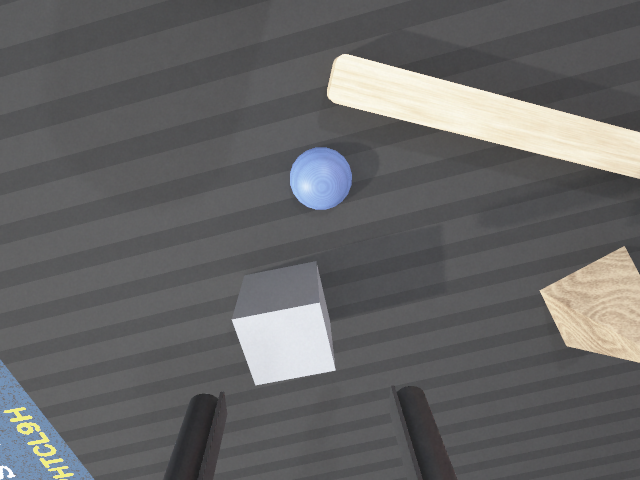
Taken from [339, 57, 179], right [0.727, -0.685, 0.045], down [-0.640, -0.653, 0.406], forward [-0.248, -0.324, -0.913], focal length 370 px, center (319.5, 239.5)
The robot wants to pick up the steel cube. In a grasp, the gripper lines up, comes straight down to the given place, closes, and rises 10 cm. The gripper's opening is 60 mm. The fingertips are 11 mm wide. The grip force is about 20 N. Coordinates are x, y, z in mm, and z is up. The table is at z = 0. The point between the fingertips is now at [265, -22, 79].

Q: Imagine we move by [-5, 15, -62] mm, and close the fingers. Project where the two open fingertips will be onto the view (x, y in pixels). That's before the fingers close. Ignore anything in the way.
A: [220, 294] and [337, 291]

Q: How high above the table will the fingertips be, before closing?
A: 16 mm

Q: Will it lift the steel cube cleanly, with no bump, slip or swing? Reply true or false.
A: true
